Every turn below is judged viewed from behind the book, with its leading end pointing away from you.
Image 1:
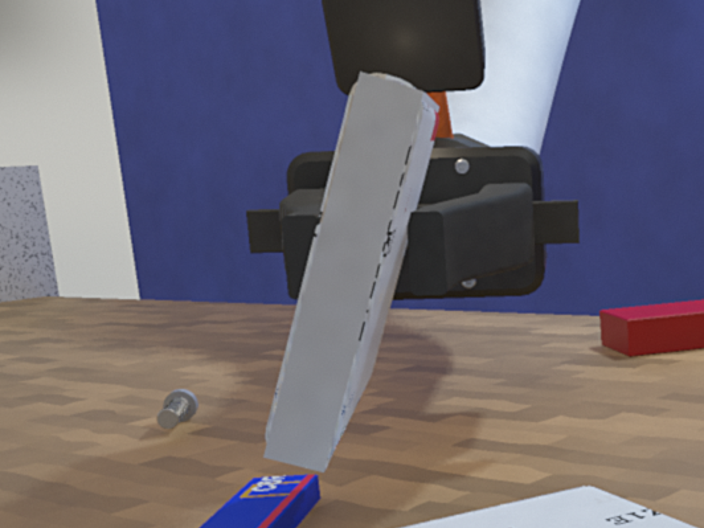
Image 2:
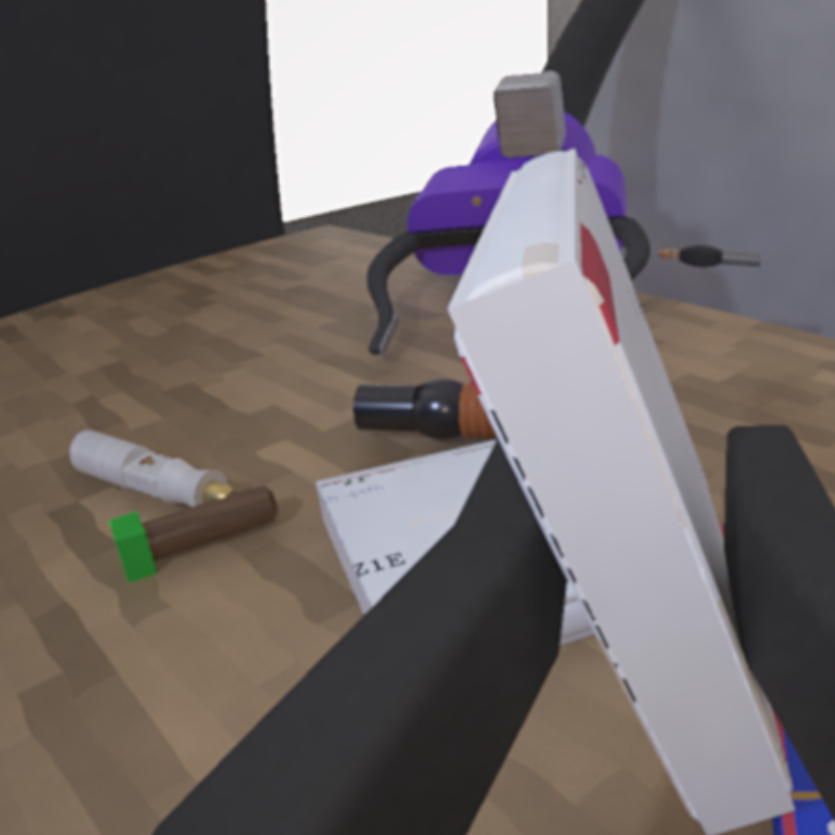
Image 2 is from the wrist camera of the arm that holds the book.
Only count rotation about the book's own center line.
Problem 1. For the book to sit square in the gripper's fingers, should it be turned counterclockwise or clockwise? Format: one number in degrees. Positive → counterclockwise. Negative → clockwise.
-19
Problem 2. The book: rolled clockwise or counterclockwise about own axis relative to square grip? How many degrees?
19° counterclockwise
